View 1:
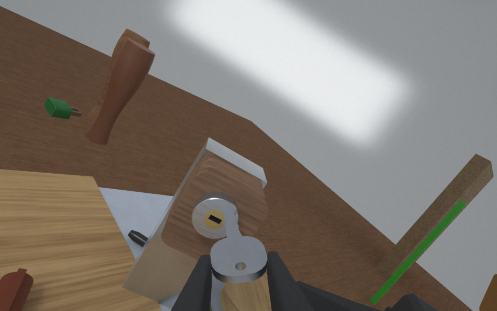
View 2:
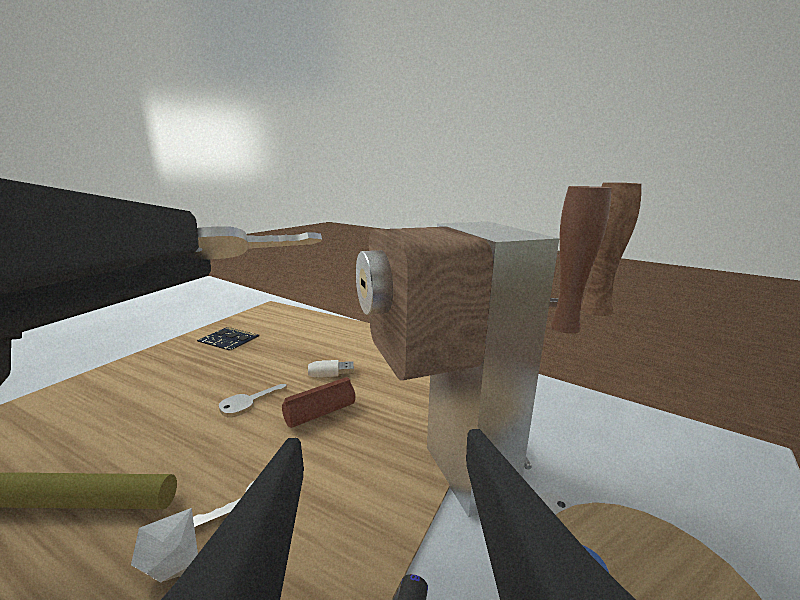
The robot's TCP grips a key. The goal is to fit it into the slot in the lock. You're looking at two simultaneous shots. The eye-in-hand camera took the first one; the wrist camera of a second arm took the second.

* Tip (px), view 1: (229, 205)
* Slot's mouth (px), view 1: (215, 219)
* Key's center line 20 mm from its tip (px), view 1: (233, 229)
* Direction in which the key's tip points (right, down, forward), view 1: [-0.16, -0.36, 0.92]
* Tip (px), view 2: (320, 237)
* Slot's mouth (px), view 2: (363, 283)
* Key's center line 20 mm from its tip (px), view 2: (267, 240)
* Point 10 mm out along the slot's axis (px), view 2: (339, 285)
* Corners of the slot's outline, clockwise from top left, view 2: (360, 277), (365, 282), (365, 289), (361, 284)
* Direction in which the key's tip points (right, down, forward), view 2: [0.90, -0.13, 0.43]
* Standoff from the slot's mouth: 16 mm
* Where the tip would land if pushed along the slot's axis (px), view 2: (361, 235)
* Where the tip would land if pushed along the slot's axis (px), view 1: (229, 190)

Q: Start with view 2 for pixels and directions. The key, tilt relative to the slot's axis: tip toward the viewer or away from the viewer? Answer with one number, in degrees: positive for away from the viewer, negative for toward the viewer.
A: +6

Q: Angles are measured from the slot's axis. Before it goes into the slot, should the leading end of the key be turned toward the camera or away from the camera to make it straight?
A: toward

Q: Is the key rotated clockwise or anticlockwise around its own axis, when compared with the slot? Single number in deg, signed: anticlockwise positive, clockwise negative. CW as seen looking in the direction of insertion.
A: +33

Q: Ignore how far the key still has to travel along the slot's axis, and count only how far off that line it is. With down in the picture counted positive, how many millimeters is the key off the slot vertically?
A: -19 mm

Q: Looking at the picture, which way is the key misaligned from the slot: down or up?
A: Up

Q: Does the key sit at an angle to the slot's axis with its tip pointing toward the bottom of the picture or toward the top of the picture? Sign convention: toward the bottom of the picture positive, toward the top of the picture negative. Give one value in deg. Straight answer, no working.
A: -1

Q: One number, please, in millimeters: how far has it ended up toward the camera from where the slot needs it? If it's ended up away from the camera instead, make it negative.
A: +3 mm
